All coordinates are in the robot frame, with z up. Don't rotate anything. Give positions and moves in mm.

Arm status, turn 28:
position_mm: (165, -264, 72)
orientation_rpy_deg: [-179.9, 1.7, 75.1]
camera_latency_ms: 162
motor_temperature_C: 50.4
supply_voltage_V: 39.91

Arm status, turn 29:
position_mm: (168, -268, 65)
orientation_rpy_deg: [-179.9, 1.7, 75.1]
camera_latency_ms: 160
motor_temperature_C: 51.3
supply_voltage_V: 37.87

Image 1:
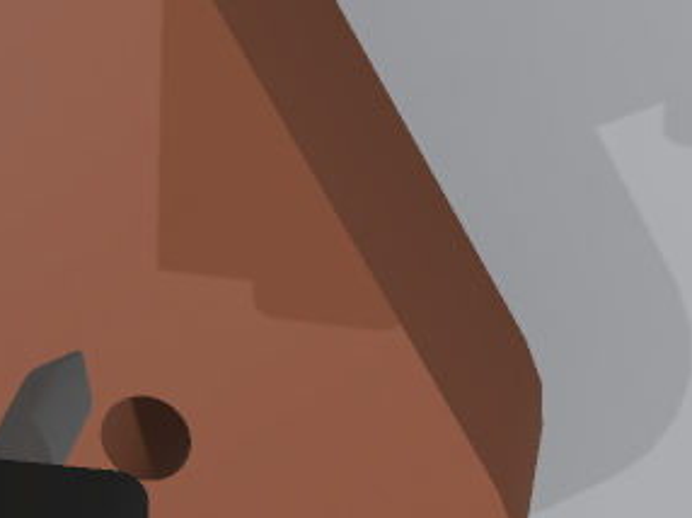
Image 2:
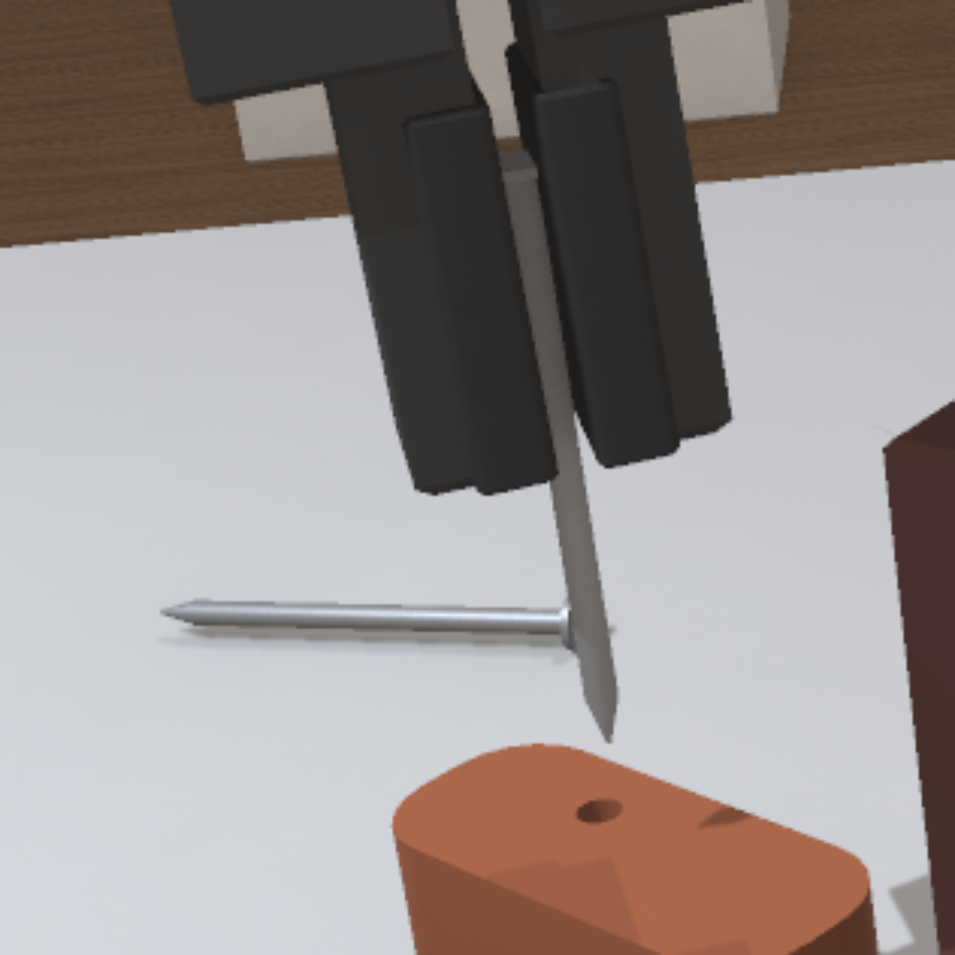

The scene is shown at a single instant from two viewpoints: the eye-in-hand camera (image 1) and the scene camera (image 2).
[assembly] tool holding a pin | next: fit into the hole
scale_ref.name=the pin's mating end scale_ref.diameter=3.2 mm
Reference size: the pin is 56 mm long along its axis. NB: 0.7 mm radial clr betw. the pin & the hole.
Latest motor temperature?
51.3 C
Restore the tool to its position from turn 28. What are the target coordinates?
(165, -264, 72)
